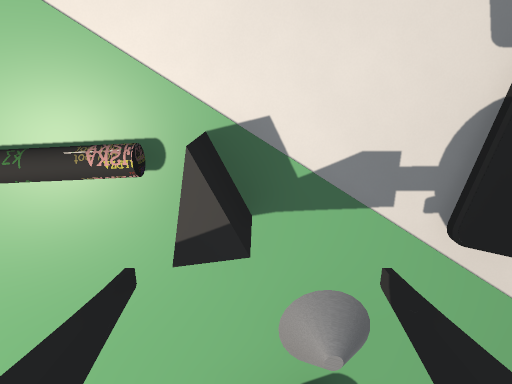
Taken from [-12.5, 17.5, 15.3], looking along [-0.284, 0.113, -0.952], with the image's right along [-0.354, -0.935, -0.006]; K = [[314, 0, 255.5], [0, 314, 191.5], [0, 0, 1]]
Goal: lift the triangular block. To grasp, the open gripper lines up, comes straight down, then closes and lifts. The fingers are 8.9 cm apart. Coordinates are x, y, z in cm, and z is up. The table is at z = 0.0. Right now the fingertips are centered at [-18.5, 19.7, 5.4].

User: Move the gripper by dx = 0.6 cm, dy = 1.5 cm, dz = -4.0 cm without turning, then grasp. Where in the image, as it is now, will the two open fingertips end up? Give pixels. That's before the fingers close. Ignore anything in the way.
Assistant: [131, 229] and [315, 229]

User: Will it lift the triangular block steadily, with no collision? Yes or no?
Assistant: Yes
